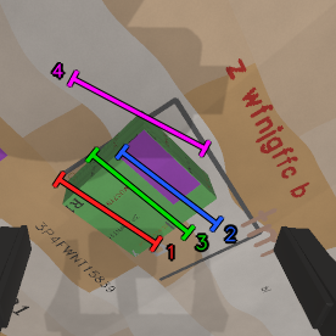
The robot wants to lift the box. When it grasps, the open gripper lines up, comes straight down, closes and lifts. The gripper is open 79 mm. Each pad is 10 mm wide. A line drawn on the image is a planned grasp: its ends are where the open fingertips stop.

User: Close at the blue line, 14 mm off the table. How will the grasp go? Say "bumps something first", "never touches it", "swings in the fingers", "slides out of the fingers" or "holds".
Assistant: bumps something first
